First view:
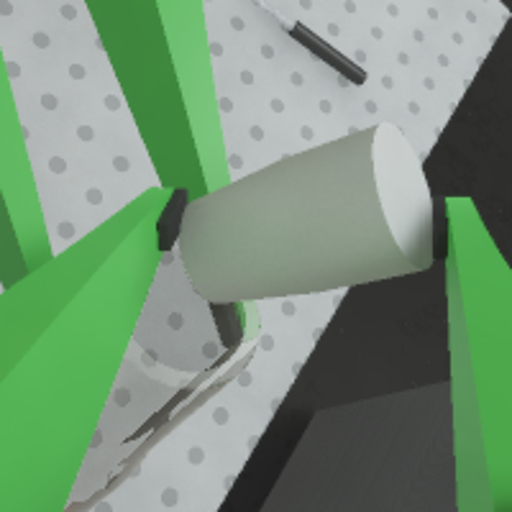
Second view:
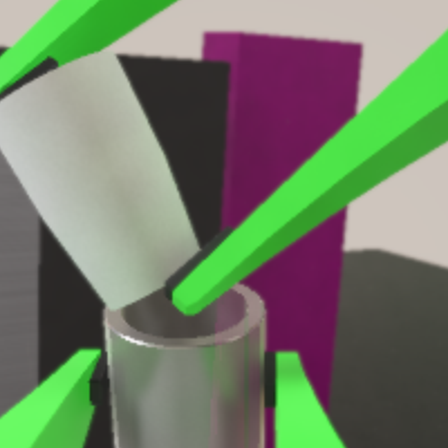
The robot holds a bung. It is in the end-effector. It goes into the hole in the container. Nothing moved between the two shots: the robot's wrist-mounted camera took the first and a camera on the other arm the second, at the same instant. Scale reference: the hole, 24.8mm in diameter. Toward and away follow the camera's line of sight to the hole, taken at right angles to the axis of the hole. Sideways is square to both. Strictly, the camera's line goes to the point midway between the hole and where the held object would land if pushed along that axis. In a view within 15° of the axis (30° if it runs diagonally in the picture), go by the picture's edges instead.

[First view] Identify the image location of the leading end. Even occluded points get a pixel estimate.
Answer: (208, 251)
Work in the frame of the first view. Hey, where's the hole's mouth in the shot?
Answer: (185, 309)
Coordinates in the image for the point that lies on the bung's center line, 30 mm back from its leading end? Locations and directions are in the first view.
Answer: (354, 210)
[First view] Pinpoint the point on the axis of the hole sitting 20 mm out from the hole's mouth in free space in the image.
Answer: (231, 260)
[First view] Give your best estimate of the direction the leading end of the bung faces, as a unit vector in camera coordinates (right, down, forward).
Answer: [-0.89, 0.27, 0.37]
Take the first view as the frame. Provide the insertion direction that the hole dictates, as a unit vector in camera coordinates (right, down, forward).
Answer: [-0.50, 0.50, 0.70]
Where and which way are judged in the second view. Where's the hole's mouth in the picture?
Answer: (184, 307)
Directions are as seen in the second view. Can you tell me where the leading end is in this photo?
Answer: (157, 285)
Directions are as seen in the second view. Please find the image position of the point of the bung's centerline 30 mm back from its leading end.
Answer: (76, 137)
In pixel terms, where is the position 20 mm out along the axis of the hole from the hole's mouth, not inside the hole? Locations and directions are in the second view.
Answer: (181, 211)
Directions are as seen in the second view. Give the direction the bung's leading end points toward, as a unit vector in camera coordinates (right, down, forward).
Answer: [0.47, 0.87, 0.16]
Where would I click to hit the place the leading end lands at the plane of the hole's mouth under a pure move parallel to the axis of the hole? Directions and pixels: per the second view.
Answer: (159, 324)
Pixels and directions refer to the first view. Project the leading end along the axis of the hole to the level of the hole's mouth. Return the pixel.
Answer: (190, 271)
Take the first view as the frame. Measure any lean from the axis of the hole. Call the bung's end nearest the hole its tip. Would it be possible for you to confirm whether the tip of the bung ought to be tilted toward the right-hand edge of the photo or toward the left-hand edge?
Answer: It ought to be tilted toward the right-hand edge.
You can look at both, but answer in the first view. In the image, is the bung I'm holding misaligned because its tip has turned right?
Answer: No
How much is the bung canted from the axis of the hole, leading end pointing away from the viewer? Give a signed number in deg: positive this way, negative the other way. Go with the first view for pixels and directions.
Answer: -18.9
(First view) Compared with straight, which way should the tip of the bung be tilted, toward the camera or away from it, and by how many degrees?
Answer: Away from the camera, 18.9°
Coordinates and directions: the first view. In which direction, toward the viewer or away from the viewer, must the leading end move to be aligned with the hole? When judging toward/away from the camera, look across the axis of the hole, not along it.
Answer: Toward
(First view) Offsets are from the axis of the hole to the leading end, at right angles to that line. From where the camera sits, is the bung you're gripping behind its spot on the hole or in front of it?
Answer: Behind
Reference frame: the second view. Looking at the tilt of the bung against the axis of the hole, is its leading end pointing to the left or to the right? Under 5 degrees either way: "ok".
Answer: Right
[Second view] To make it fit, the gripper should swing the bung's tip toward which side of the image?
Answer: Left
